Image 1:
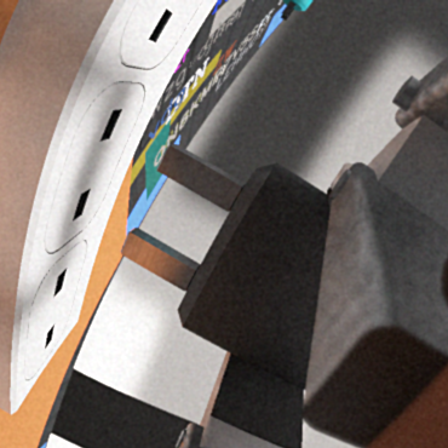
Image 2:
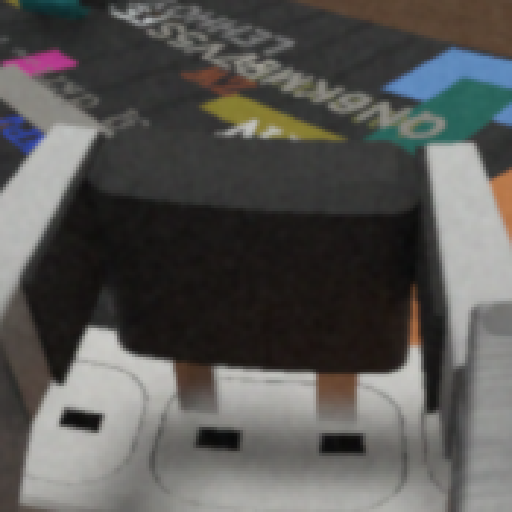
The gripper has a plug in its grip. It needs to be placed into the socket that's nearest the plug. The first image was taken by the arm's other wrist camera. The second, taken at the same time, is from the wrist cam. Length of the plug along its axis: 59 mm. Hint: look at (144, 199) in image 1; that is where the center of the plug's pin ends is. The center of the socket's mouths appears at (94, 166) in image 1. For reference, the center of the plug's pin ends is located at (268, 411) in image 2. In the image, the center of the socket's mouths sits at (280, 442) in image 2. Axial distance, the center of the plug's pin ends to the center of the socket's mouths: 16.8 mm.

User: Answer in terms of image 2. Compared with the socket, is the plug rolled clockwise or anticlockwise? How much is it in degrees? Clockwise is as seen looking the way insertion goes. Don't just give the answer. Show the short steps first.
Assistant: Across its tip, its midline runs from (182, 403) to (356, 415)
Matched to the socket, that would run from (182, 403) to (356, 414)
So it's rolled about 1° clockwise
Answer: clockwise, 1 degree
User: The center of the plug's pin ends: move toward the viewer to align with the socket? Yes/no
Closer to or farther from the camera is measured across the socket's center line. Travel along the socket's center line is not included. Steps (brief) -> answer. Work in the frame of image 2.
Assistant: Image 2: tip at (268, 411), socket at (280, 442)
Image 1: tip at (144, 199), socket at (94, 166)
Let g be the gap along the axis, d the offset away from image 2's camera, and s the offset to the right in image 2
s ≈ -1.4 mm
In image 2 it looks 5.9 mm out along the axis: 0.63 g + 0.78 d + 0.01 s = 5.9
In image 1 it looks 13.8 mm out along the axis: 0.94 g + 0.3 d + 0.16 s = 13.8
Solving: g = 16.8 mm, d = -6.0 mm
Answer: no
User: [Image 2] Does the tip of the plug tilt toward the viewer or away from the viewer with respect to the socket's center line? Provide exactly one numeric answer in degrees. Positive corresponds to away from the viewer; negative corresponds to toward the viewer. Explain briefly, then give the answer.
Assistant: Tip at (268, 411)
50 mm back along its center line: (255, 204)
If it were straight, that would be at (252, 186)
The difference has a component of 16.7 px toward the viewer
At about 3.78 px/mm, that's 16.7 / 3.78 = 4.4 mm
Its tail end leans asin(4.4 / 50) = 5° that way, so its tip points away from the viewer
Answer: 5
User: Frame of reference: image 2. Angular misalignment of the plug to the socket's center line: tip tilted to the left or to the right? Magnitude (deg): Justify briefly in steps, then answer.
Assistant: Tip at (268, 411)
50 mm back along its center line: (255, 204)
If it were straight, that would be at (252, 186)
The difference has a component of 2.5 px to the right
At about 7.4 px/mm, that's 2.5 / 7.4 = 0.3 mm
Its tail end leans asin(0.3 / 50) = 0° that way
Answer: 0 degrees
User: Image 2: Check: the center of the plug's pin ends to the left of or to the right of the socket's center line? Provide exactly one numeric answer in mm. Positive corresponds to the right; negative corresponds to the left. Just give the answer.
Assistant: -1.4
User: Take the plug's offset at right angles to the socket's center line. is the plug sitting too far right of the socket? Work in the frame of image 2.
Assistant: no
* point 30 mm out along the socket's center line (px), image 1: (198, 219)
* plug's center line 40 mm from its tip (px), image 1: (294, 286)
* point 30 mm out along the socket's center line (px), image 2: (271, 339)
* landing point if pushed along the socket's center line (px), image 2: (274, 465)
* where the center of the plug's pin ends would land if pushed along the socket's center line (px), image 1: (84, 168)
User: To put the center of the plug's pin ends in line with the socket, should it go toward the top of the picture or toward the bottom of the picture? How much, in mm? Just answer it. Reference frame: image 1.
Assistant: up, 1.7 mm
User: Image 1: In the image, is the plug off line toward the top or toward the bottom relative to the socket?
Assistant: Toward the bottom
